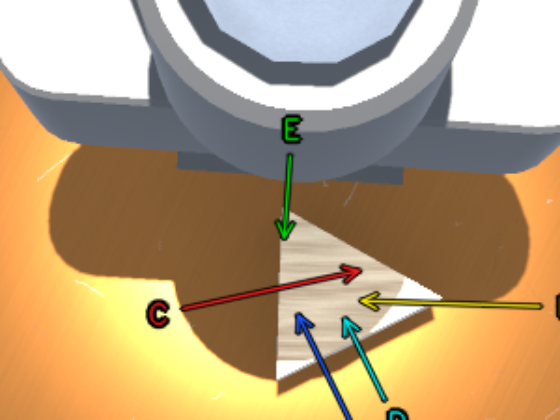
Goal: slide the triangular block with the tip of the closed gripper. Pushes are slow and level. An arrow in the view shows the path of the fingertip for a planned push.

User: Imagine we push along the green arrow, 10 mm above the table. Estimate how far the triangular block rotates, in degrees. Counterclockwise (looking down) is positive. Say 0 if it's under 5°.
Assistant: 14
